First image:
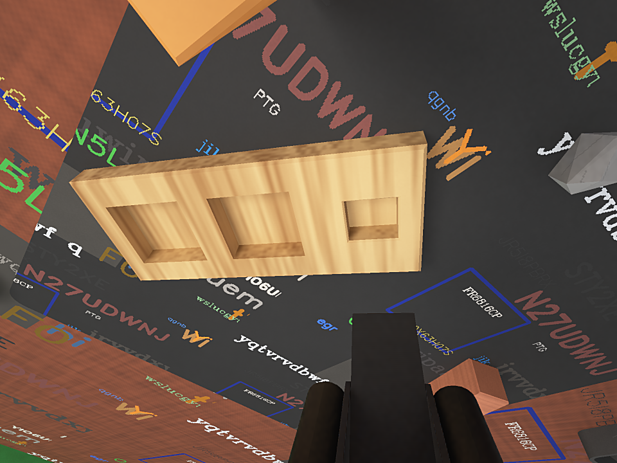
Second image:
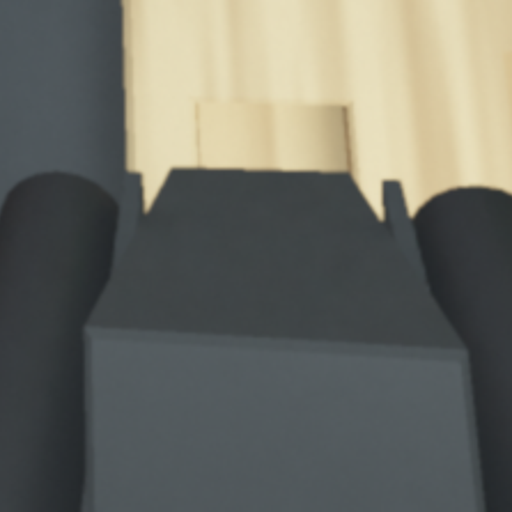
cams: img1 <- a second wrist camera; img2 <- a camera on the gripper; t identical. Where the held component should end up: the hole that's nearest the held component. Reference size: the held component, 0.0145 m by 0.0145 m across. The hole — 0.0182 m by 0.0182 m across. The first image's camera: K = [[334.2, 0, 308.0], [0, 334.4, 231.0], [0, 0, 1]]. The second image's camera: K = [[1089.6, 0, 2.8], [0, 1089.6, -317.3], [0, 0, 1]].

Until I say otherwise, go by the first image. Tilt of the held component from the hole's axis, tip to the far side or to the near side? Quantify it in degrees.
0°
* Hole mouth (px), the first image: [372, 221]
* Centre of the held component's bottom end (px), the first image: [383, 329]
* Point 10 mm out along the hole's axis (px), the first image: [372, 240]
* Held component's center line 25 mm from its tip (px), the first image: [390, 439]
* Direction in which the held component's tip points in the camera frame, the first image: [0.12, -0.65, 0.75]
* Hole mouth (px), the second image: [275, 185]
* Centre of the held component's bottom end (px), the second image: [264, 264]
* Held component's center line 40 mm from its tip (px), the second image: [275, 439]
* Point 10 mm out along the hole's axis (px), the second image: [277, 197]
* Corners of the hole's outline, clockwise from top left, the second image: [194, 102], [347, 105], [361, 273], [202, 266]
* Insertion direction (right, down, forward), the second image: [0.21, 0.29, 0.93]
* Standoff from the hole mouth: 44.4 mm
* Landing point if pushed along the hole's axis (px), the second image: [259, 187]
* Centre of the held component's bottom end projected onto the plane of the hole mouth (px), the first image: [377, 220]
